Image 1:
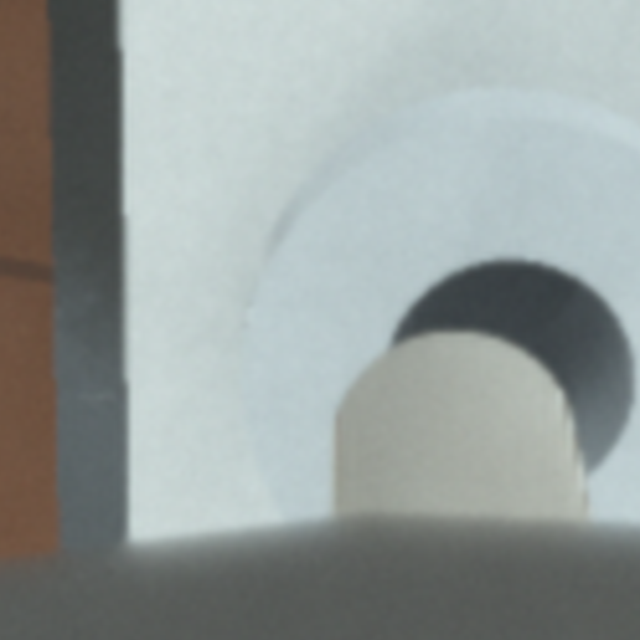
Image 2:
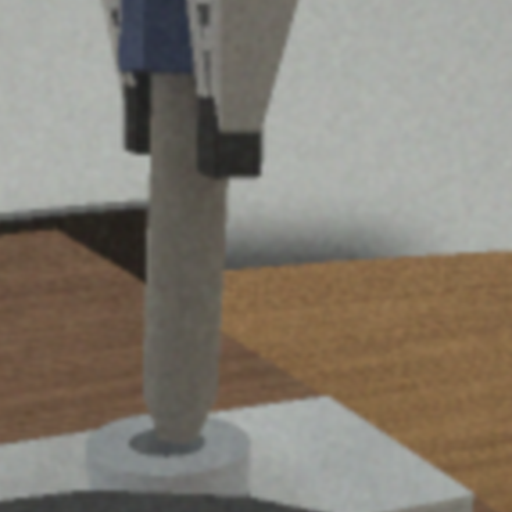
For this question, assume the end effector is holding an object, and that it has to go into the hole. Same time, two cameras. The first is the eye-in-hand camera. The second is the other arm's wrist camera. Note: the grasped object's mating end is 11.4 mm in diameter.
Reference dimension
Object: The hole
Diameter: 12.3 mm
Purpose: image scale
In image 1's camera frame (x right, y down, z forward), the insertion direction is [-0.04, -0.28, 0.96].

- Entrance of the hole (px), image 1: [509, 382]
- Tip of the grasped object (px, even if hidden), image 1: [448, 403]
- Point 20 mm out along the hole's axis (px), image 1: [527, 489]
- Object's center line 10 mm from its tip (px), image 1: [455, 471]
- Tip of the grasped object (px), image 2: [177, 435]
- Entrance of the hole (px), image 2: [167, 441]
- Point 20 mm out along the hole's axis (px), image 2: [164, 317]
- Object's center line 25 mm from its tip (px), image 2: [185, 274]
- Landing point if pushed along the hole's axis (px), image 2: [178, 447]
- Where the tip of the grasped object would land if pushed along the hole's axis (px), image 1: [447, 394]
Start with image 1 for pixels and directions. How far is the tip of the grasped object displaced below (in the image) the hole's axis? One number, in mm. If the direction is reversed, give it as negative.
0.6
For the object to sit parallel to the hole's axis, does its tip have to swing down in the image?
Yes
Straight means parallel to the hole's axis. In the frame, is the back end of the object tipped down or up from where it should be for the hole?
down
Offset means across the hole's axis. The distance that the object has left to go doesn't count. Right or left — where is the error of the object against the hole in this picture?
Left
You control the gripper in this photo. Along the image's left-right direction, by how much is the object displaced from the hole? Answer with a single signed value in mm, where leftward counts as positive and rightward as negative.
+3.0 mm
